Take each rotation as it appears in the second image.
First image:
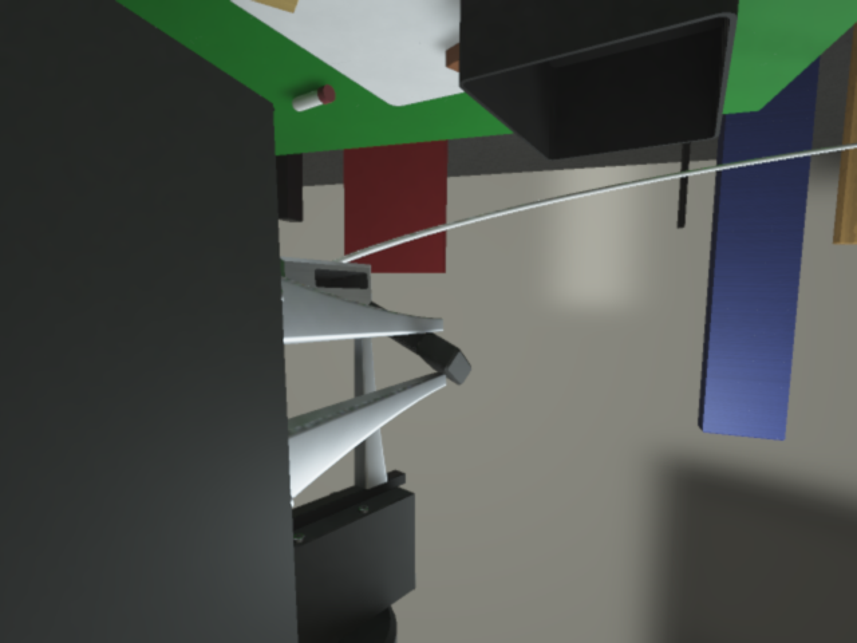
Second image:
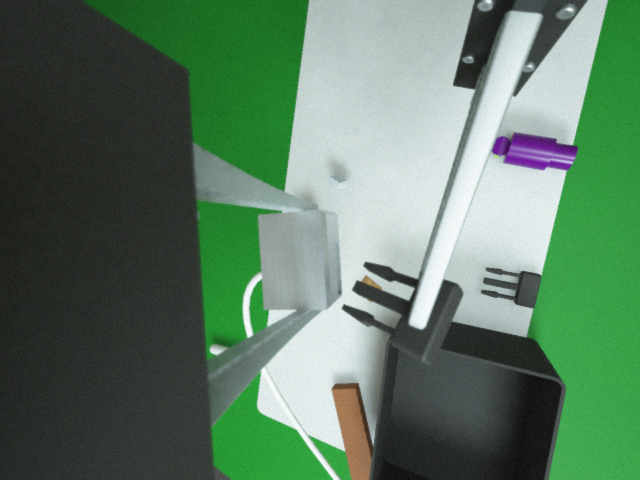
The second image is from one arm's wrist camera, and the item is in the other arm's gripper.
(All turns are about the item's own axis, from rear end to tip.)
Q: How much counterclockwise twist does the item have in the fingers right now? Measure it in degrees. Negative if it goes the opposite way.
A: -22

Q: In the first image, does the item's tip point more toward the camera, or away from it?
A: away

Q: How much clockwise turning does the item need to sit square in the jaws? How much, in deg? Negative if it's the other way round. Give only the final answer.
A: -22
